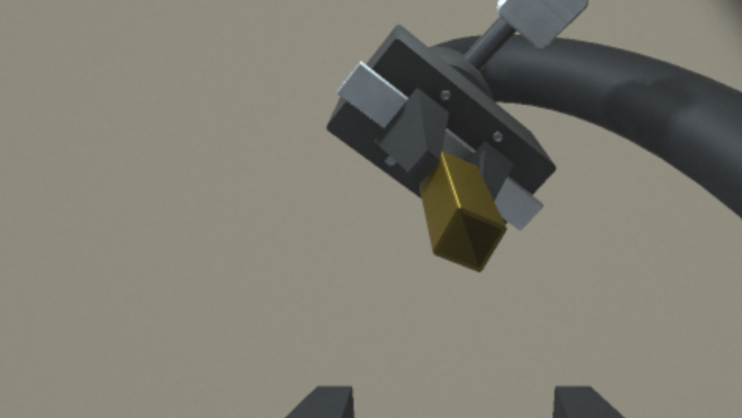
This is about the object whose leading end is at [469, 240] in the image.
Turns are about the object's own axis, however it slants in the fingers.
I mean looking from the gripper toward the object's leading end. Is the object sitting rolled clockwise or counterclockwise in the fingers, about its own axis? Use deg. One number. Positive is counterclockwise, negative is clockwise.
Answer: -12
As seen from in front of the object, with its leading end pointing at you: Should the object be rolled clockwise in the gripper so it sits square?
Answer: yes
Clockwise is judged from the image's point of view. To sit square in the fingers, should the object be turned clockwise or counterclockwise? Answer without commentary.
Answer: clockwise
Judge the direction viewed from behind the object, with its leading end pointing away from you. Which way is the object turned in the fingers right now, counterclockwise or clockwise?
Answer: clockwise
